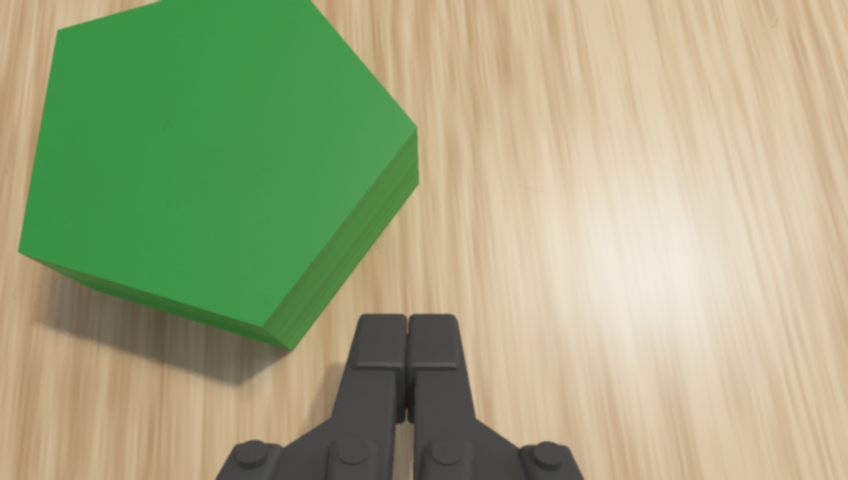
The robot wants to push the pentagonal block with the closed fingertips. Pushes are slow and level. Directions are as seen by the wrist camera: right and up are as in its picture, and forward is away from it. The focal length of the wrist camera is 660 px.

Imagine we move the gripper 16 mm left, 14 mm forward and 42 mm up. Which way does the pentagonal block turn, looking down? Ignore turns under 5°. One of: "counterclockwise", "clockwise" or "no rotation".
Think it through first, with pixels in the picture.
The push goes from (408, 342) to (337, 147).
In the picture, it goes mostly up.
The center of mass is at (228, 162). Projected to the push's height, it's at (224, 155).
The push's line passes right of the center of mass.
Pushing up, right of the center of mass, turns it counterclockwise.
Answer: counterclockwise

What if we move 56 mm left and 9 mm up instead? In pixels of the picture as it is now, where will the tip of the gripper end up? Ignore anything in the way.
(133, 297)

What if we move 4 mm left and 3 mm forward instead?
(391, 339)
